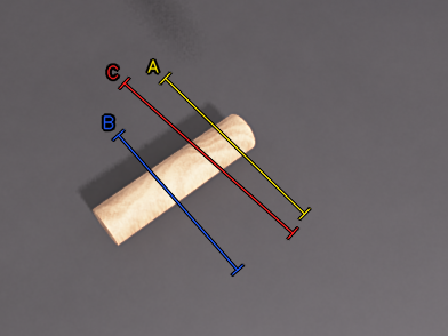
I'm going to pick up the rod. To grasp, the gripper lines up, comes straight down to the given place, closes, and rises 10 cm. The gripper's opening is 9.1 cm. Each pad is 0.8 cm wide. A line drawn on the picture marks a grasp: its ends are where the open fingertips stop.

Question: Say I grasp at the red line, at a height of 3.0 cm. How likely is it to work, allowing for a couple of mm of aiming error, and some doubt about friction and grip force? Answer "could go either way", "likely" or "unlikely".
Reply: unlikely
